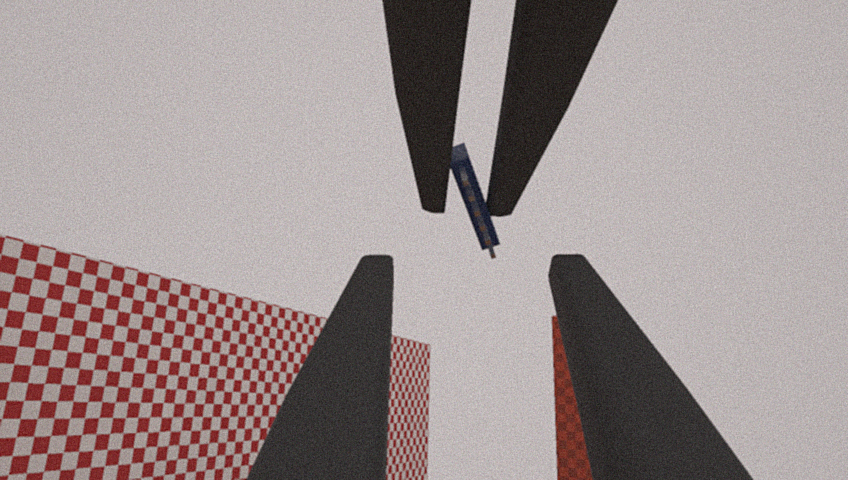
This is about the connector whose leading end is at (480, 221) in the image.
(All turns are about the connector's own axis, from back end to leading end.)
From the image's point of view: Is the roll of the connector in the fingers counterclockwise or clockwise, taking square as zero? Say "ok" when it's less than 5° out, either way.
counterclockwise
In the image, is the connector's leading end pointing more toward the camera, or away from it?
toward
